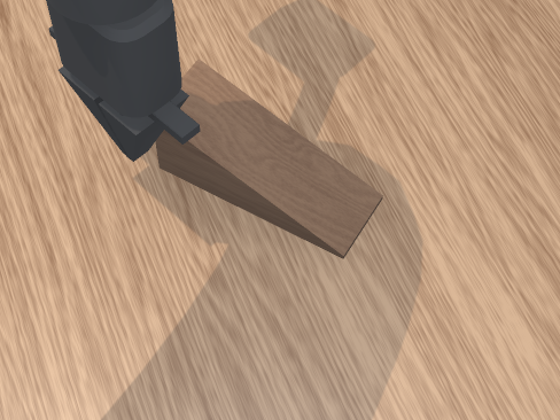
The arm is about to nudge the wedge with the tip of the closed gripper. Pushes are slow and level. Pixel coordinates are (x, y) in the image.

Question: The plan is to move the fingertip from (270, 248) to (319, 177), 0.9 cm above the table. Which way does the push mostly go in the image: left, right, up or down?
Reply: up

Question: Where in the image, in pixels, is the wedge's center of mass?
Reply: (242, 153)

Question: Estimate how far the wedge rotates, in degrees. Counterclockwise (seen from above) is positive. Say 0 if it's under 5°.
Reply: 34
